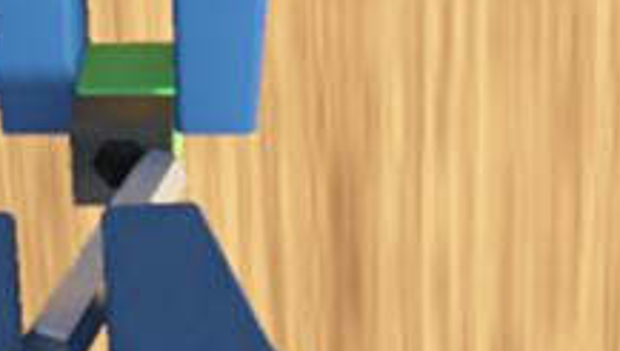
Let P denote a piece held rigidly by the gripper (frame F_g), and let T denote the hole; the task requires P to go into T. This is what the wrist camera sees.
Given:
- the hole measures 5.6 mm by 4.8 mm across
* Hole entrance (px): (121,164)
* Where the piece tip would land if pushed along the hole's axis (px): (162,169)

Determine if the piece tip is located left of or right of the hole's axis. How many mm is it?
3.8 mm right

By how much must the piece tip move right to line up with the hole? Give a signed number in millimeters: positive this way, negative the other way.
-3.8

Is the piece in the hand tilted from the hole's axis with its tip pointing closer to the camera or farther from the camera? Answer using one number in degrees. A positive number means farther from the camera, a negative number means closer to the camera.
-2

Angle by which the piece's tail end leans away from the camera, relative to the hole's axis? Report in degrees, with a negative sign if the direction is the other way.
+2

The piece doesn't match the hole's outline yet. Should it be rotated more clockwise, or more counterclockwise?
It should be rotated more counterclockwise.

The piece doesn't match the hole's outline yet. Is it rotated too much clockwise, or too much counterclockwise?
It's rotated too much clockwise.

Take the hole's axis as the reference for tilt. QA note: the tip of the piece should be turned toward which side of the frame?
Left

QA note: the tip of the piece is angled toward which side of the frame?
Right
